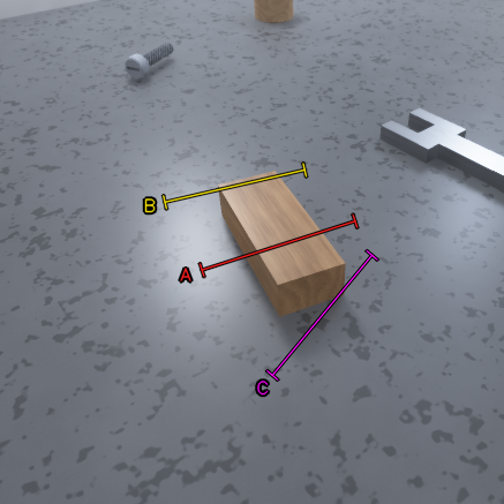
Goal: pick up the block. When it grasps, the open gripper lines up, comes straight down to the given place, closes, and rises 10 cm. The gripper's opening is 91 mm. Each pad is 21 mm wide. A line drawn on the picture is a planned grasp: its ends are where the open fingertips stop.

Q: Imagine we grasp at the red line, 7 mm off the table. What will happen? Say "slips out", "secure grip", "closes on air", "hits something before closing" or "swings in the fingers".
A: secure grip
